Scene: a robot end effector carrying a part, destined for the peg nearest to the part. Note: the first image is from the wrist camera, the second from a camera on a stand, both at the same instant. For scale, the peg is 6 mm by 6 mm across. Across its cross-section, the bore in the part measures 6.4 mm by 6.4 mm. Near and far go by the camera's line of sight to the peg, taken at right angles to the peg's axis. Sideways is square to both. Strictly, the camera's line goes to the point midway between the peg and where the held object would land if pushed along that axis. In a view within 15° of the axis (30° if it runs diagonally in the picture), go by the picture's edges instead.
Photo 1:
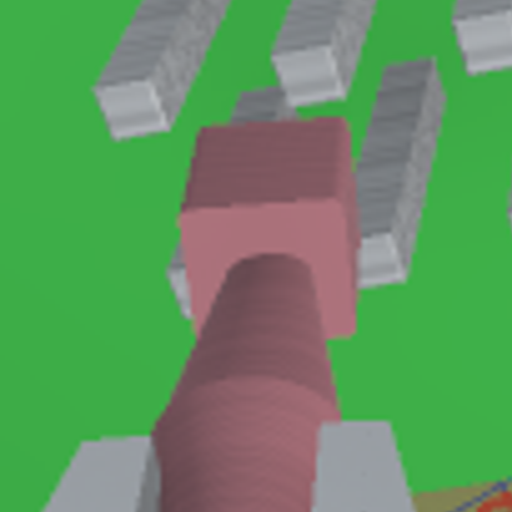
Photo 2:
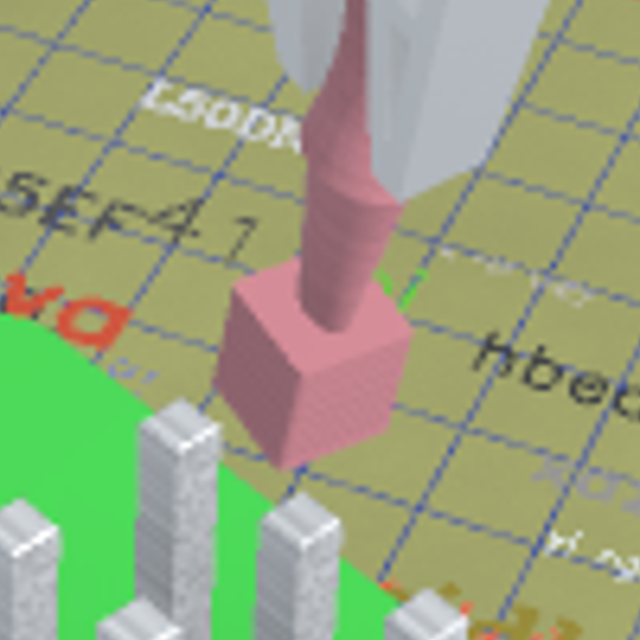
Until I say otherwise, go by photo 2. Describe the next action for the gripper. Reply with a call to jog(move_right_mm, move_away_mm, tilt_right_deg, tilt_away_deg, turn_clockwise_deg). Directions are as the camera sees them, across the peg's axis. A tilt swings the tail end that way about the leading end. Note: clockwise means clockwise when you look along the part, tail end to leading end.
jog(0.9, 1.1, -7, 5, -11)

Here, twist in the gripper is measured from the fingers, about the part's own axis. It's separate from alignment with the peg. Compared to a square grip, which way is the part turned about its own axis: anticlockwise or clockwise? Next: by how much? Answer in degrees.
0.2° clockwise

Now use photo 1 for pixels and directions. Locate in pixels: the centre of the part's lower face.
(280, 185)

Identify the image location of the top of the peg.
(307, 79)

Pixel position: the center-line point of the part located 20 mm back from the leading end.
(264, 312)

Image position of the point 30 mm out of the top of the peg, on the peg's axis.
(243, 261)

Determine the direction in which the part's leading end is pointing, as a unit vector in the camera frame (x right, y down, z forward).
[-0.10, -0.41, 0.91]

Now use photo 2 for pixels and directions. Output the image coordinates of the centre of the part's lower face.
(299, 406)

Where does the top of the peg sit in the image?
(301, 517)

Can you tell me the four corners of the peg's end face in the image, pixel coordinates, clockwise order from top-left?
(265, 515), (302, 491), (337, 518), (300, 543)

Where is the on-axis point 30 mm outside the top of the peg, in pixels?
(316, 299)

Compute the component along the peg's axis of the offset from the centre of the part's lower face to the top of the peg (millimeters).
17

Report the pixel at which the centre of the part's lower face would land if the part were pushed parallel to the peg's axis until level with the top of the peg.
(291, 524)

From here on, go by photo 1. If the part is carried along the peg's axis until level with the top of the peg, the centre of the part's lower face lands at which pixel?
(312, 91)
